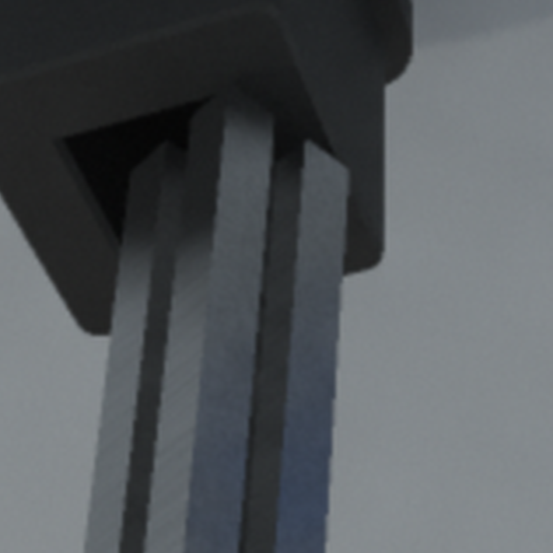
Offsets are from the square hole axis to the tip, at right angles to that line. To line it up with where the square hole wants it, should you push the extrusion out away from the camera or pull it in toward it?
Push out

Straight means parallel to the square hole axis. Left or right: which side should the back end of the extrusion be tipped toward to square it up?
Right

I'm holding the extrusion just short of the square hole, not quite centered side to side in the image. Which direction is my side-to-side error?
Rightward.

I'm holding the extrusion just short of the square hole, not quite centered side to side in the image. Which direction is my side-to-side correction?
Leftward.

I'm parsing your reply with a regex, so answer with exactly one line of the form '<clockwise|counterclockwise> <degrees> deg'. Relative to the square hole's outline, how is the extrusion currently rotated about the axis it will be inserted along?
counterclockwise 29 deg

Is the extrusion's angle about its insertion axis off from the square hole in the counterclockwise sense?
Yes.
